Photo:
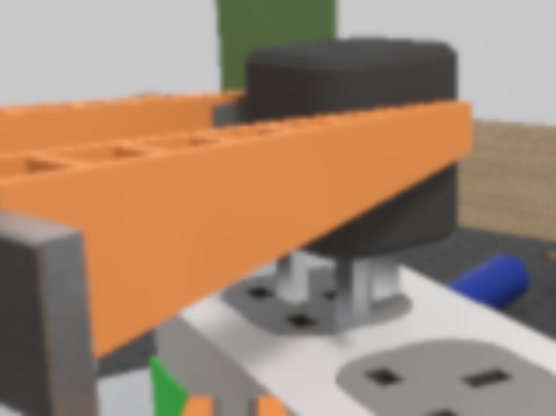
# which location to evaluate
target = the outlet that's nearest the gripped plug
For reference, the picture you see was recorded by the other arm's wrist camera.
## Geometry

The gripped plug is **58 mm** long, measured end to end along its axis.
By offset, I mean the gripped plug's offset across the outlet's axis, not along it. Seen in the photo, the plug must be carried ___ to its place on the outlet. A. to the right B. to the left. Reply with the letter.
B
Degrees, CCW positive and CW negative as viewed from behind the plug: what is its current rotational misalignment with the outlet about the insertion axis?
8°
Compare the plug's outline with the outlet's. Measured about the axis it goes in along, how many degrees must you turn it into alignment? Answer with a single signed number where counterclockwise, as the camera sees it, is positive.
-8 degrees
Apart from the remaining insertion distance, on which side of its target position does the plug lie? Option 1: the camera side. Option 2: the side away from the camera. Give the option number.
1
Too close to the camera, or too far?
Too close.
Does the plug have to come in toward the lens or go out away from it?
out
